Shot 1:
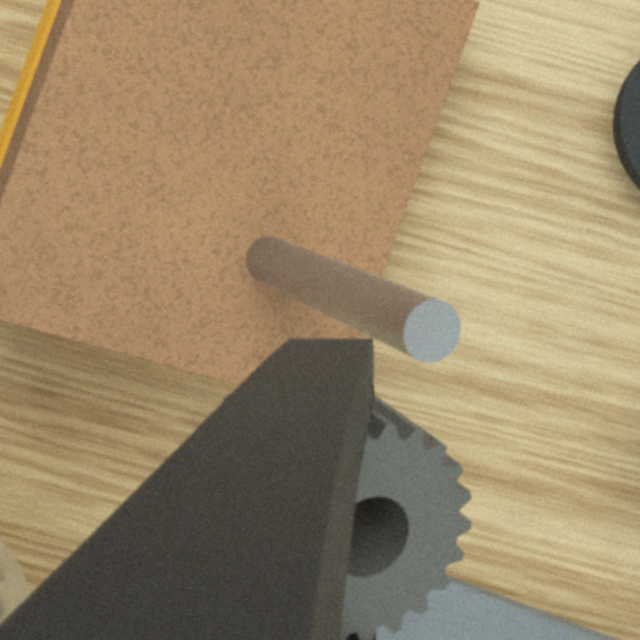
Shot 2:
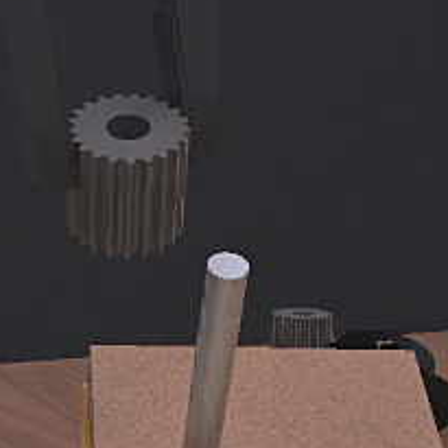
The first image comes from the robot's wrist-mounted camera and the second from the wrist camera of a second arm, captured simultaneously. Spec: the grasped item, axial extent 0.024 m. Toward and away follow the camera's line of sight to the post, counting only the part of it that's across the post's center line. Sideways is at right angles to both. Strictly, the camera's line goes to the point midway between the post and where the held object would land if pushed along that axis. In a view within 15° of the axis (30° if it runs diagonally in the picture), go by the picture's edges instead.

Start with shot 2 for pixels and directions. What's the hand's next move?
Swing the grasped item's rear end 2° to the right, pivoting on its leading end. Move the grasped item 22.6 mm to the right and 10.6 mm toward the viewer. Then push it straight on.
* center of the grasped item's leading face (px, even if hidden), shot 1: (290, 458)
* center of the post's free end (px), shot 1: (432, 331)
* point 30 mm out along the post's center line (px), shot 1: (562, 388)
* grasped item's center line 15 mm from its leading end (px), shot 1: (337, 504)
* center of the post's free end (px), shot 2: (228, 265)
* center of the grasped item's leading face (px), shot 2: (125, 221)
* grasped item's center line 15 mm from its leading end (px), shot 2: (126, 163)
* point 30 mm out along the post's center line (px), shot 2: (246, 143)
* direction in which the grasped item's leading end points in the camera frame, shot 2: [0.02, 0.72, 0.69]
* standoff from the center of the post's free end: 0.7 mm
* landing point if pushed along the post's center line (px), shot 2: (124, 223)
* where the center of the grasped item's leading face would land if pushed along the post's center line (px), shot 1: (289, 456)
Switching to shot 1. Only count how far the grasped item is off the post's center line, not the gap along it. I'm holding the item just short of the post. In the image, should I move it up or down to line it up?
up
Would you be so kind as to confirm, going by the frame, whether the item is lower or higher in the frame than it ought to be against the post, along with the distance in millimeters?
Lower, 23.5 mm
